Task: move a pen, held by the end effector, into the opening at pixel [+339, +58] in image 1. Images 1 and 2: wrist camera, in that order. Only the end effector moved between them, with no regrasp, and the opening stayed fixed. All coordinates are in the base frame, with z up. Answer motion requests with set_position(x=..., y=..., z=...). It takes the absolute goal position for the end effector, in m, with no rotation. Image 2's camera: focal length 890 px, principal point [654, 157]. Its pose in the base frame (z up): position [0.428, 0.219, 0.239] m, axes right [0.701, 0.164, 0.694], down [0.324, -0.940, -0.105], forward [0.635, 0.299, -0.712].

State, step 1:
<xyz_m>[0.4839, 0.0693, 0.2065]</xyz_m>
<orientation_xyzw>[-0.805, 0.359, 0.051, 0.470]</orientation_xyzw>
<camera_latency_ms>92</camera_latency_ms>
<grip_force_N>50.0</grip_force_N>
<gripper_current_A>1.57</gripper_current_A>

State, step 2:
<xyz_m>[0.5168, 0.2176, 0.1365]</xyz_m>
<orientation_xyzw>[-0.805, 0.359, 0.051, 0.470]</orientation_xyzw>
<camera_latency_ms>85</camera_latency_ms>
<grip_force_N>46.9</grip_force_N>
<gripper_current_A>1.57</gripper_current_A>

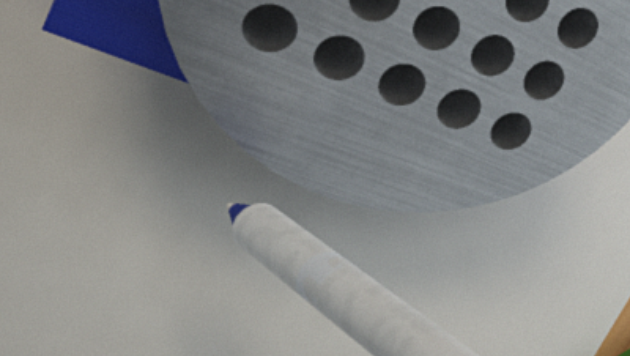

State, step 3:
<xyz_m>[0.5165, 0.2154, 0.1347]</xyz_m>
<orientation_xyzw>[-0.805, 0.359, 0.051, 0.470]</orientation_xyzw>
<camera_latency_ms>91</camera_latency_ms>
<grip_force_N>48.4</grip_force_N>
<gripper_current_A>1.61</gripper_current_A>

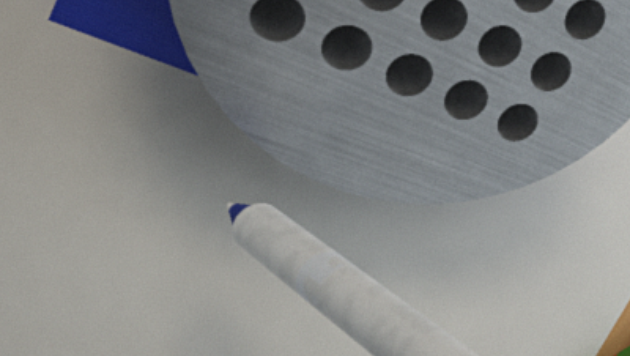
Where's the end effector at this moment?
[0.5165, 0.2154, 0.1347]

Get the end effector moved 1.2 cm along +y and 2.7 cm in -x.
set_position(x=0.4895, y=0.2274, z=0.1347)

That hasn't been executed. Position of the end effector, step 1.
[0.4839, 0.0693, 0.2065]
